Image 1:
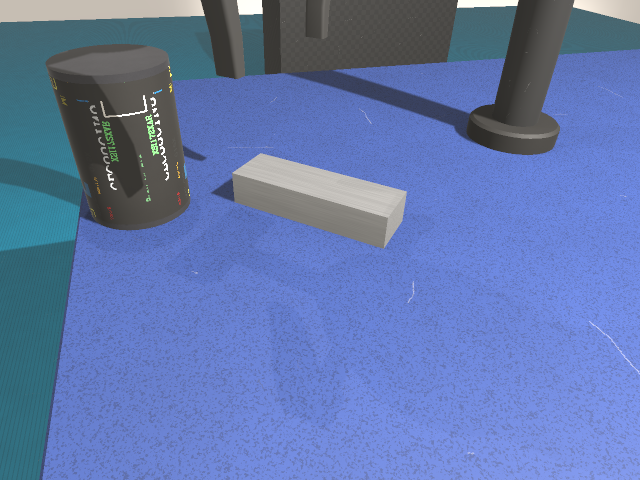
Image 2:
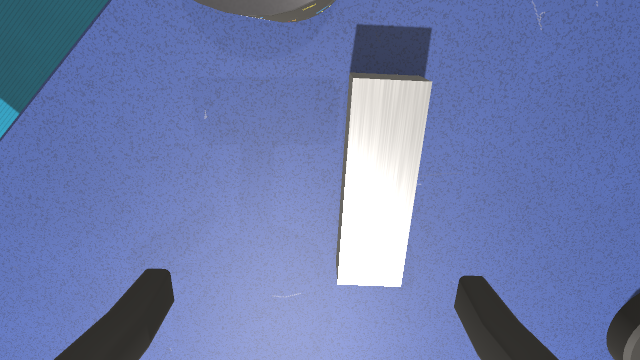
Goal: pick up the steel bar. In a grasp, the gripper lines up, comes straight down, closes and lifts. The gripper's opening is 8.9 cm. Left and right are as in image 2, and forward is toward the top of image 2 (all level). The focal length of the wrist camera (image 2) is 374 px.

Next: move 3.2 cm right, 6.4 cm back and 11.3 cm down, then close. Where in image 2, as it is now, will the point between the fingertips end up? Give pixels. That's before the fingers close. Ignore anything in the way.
(366, 258)

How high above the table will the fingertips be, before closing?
1.1 cm

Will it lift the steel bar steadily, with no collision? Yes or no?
No

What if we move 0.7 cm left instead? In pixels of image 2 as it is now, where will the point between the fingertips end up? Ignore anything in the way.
(292, 290)

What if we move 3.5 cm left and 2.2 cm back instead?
(212, 343)

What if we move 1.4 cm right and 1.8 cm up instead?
(365, 333)

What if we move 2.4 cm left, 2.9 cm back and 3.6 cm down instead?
(260, 290)

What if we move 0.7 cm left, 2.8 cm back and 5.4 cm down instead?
(301, 264)

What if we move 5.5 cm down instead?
(316, 210)
